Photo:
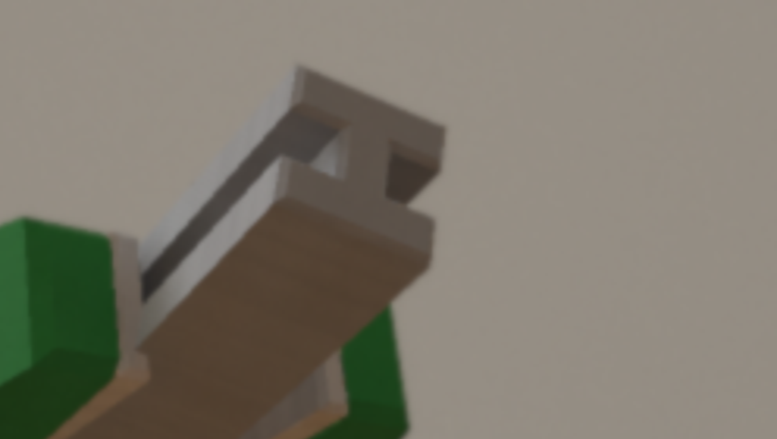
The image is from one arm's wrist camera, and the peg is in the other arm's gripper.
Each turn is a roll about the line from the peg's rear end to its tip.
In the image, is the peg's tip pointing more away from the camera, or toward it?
Toward
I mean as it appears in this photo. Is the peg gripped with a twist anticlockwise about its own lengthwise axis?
No
